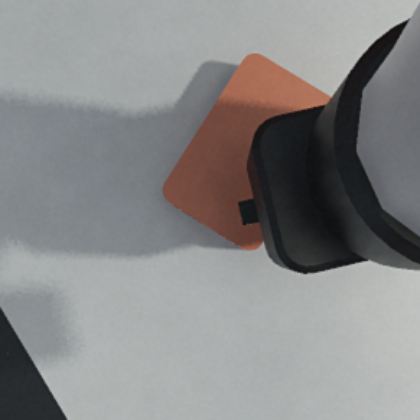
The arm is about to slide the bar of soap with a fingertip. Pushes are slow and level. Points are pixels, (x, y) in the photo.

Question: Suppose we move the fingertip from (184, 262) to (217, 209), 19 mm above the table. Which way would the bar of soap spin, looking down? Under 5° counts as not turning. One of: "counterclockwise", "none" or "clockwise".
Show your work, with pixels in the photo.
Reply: In the photo, it goes mostly up.
The center of mass is at (251, 153).
The push's line passes through the center of mass.
Pushing up, through the center of mass, slides it with almost no turn.
Answer: none
